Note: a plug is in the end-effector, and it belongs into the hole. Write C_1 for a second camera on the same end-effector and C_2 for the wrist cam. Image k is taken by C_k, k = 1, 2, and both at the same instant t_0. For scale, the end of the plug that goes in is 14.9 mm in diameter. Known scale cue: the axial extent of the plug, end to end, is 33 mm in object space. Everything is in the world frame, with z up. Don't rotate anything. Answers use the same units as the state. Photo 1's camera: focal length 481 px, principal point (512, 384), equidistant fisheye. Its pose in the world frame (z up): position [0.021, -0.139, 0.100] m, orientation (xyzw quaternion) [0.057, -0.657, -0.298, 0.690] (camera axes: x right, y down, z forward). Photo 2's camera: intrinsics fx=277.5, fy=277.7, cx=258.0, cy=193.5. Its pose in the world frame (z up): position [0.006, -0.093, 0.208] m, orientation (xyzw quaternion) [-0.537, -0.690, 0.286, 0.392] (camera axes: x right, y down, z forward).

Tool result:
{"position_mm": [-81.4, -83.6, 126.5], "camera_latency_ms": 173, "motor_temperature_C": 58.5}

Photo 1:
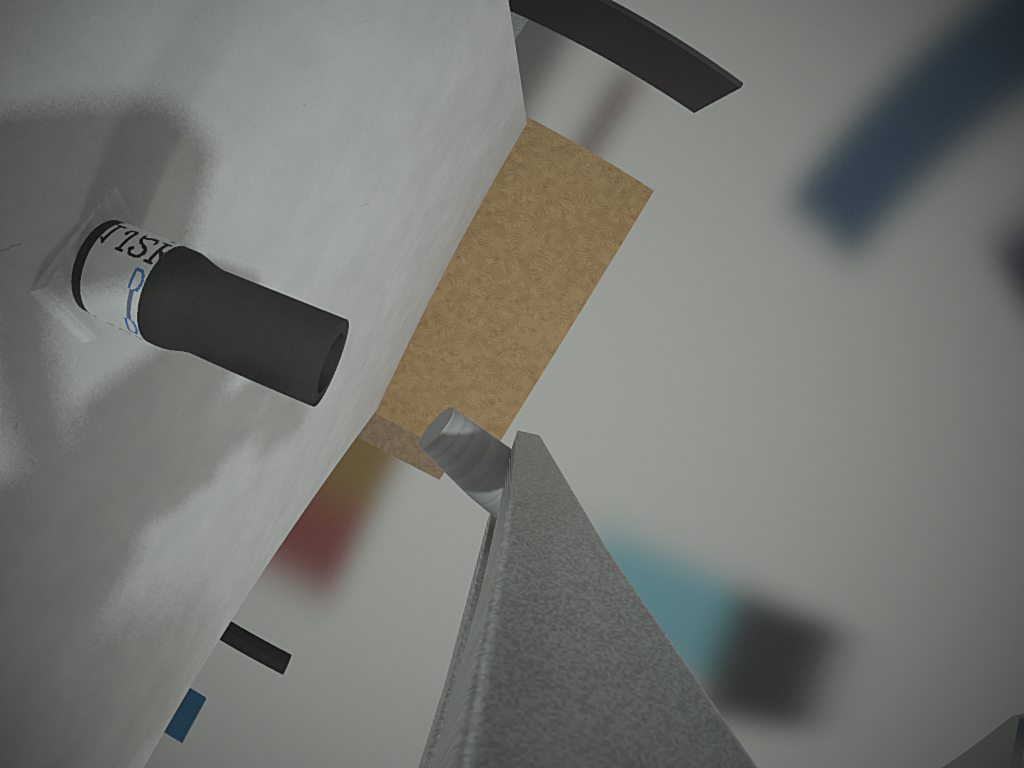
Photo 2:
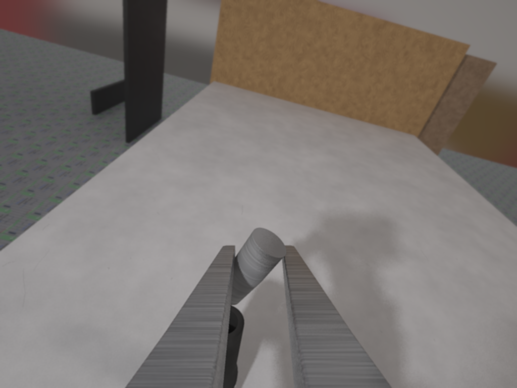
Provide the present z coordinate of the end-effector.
126.5 mm
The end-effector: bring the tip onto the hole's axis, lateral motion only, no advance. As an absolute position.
[-88.9, -85.1, 125.7]
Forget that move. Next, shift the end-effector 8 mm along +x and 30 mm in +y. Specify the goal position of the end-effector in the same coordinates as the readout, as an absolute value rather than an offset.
[-73.4, -53.6, 126.5]
